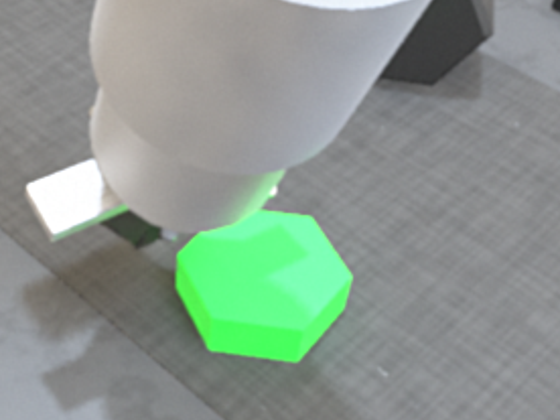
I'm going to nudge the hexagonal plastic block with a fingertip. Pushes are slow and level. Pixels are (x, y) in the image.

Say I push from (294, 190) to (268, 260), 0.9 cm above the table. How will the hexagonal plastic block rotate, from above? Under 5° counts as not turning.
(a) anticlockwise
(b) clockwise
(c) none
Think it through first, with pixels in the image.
In the image, it goes mostly down.
The center of mass is at (261, 281).
The push's line passes through the center of mass.
Pushing down, through the center of mass, slides it with almost no turn.
Answer: c
